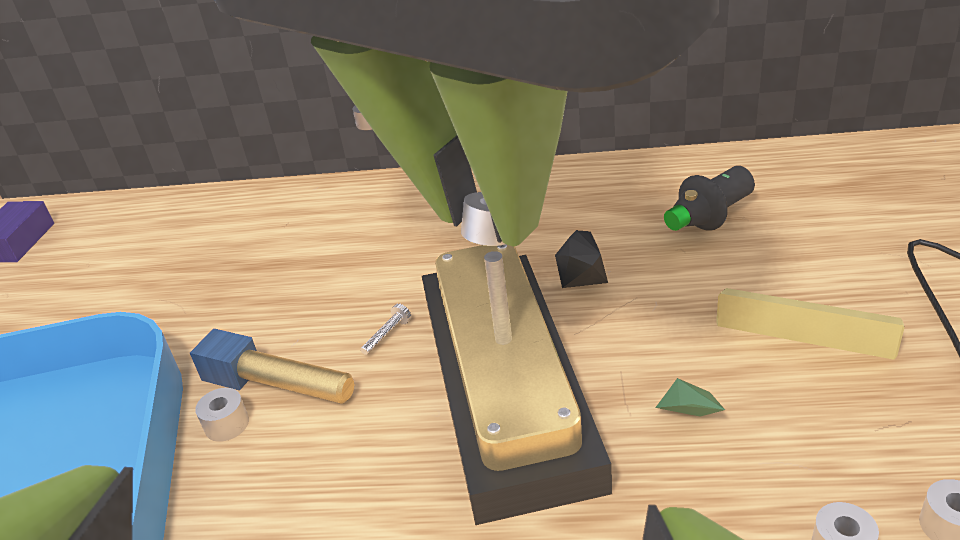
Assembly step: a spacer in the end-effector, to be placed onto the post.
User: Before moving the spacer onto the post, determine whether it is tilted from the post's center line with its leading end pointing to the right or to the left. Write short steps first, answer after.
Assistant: Leading end at [486, 235]
10 mm back along its center line: [490, 207]
If it were straight, that would be at [483, 210]
The difference has a component of 6.6 px to the right
At about 3.06 px/mm, that's 6.6 / 3.06 = 2.2 mm
Its tail end leans asin(2.2 / 10) = 13° that way, so its leading end points to the left
So: Left
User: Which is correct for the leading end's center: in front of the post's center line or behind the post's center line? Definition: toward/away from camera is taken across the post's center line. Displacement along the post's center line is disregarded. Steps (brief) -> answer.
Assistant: Leading end at [486, 235], post at [493, 256]
Gap along the axis ≈ 9.8 mm
Pushed straight on, it lands at [490, 258]
Its miss has a component of 1.7 px toward the viewer
Scale that way ≈ 1.72 px/mm
Offset = 1.7 / 1.72 = 1.0 mm
So: In front
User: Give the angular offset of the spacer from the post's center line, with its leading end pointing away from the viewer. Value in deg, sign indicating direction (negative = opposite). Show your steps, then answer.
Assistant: If it were straight, the spacer would be seen about 56° from end-on
It's seen about 67° from end-on
Its tail end leans 67 - 56 = 11° away from the viewer, so its leading end points toward the viewer
So: -11
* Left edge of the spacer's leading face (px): [460, 233]
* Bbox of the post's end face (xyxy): [484, 251, 502, 262]
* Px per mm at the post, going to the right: 2.9
